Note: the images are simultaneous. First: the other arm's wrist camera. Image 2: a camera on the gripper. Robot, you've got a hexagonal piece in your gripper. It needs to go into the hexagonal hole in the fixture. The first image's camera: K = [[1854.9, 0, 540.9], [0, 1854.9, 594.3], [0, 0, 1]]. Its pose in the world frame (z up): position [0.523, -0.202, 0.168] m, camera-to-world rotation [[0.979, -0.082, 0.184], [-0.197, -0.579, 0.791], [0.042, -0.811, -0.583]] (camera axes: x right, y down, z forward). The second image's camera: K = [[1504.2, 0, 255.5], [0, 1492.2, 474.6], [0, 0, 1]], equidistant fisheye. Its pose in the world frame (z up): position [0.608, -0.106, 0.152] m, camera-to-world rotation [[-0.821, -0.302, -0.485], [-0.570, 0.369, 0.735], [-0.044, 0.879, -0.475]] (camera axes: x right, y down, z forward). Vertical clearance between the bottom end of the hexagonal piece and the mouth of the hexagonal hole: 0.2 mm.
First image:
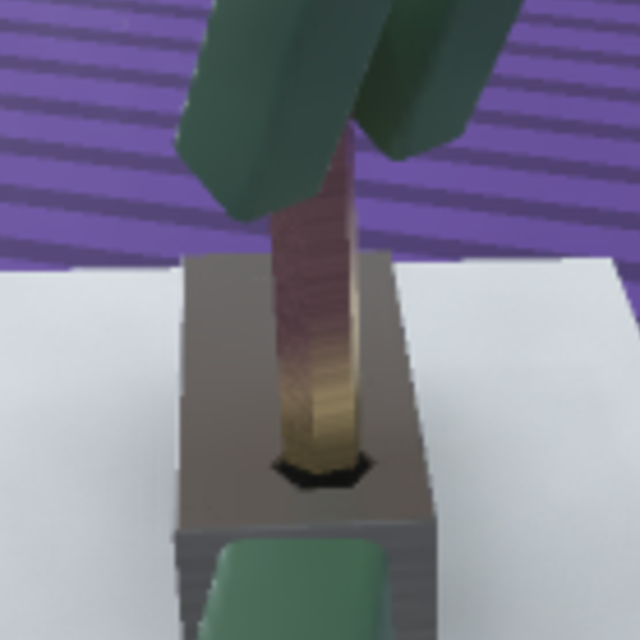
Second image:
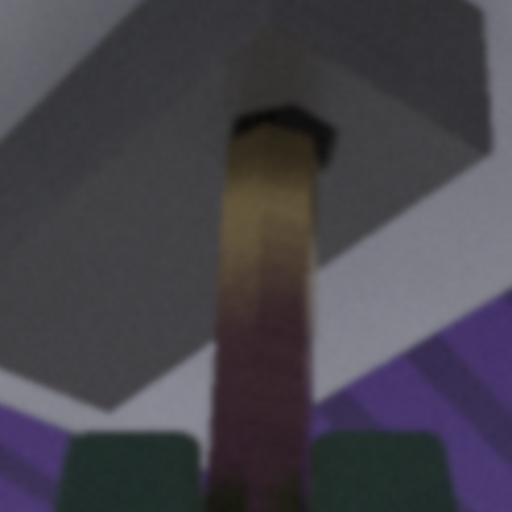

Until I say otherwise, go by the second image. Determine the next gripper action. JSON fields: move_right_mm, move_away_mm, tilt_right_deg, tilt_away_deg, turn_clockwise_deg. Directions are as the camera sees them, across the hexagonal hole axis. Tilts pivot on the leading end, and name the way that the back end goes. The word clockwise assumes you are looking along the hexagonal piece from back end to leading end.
{"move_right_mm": 0.9, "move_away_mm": -1.2, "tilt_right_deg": 0, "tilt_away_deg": -1, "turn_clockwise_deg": 18}
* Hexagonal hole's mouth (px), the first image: [323, 463]
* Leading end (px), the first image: [323, 456]
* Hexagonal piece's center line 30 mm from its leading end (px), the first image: [313, 231]
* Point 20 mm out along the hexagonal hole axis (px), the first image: [319, 318]
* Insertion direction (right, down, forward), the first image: [-0.04, 0.81, 0.58]
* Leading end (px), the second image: [273, 151]
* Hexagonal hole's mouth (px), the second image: [282, 143]
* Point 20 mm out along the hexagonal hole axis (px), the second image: [276, 295]
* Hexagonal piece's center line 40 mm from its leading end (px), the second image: [259, 483]
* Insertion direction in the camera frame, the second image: [0.04, -0.88, 0.47]
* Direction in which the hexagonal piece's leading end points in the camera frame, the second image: [0.04, -0.88, 0.47]
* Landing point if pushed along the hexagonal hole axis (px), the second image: [273, 150]
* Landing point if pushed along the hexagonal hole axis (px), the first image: [323, 457]
